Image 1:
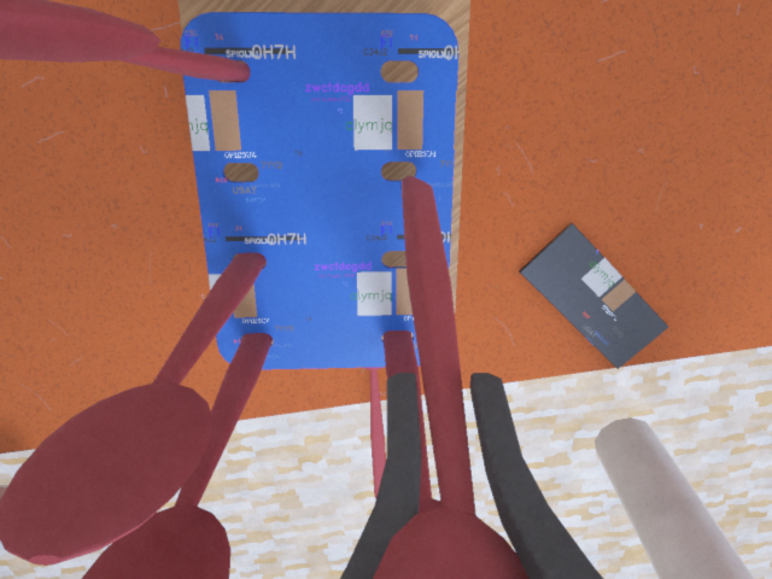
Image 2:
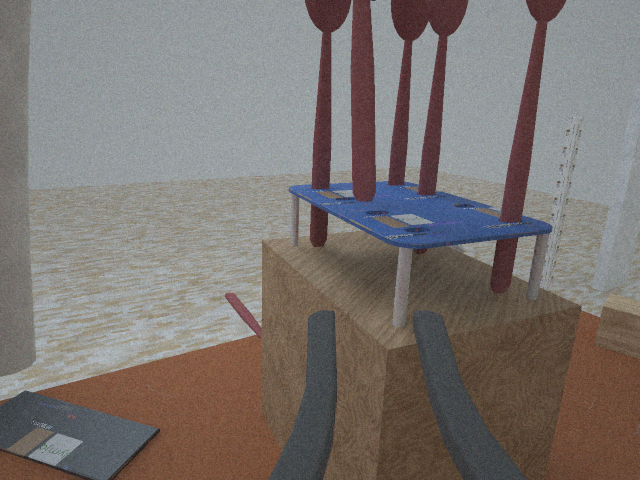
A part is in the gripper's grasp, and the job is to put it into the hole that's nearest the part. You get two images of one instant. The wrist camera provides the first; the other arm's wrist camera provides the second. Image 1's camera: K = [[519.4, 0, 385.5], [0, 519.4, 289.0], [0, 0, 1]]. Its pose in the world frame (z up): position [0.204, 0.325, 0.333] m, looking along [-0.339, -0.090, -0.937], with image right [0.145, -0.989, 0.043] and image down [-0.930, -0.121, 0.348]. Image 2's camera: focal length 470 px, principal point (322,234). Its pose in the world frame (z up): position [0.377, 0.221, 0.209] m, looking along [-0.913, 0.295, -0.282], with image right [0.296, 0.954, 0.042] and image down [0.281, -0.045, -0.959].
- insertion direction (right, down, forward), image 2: [-0.04, 0.96, 0.28]
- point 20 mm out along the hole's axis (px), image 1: (403,180)
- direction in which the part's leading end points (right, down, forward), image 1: [0.00, -0.55, 0.83]
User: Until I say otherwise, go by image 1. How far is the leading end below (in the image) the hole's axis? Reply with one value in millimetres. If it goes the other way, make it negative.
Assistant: 3.1
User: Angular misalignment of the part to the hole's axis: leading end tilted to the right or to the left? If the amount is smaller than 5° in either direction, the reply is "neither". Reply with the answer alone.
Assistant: neither
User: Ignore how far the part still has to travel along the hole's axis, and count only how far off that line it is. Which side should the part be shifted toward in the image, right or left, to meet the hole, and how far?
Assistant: Left, 5.4 mm
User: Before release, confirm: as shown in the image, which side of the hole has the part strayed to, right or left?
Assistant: Right
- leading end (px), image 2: (364,201)
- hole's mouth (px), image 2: (377,212)
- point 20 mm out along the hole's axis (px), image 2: (380,169)
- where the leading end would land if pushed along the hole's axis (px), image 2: (363,211)
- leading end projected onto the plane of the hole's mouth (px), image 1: (415,180)
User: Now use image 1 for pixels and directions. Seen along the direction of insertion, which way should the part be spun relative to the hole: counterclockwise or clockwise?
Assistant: It should be spun counterclockwise.
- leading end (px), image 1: (416,183)
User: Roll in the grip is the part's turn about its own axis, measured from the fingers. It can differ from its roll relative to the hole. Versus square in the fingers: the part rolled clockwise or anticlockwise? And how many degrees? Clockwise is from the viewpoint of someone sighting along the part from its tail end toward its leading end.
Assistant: clockwise, 26°
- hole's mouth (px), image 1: (398,171)
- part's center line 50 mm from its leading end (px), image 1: (426,260)
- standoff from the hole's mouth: 4.9 mm
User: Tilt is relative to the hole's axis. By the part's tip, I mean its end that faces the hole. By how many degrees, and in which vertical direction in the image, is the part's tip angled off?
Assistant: 13° up
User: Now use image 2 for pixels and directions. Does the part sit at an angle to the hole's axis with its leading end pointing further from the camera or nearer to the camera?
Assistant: nearer
